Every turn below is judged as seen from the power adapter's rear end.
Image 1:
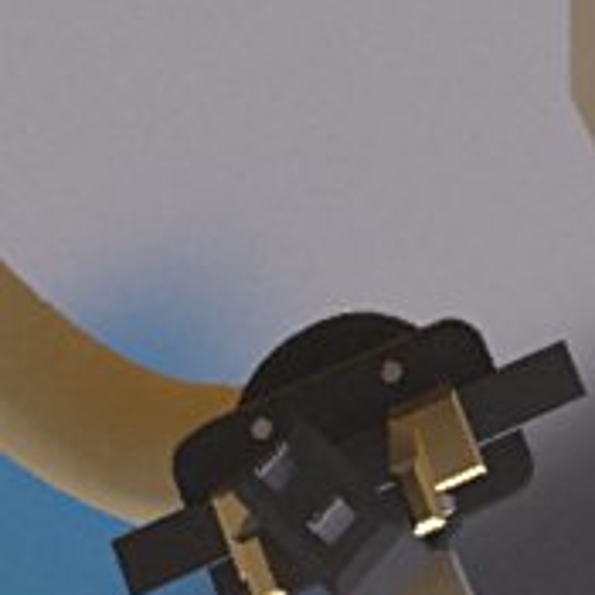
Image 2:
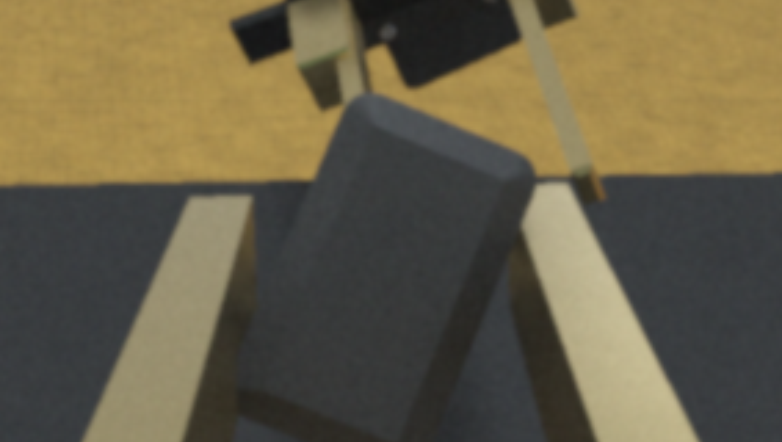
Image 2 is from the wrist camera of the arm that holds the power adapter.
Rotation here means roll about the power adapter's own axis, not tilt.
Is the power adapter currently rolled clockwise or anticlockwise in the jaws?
Clockwise
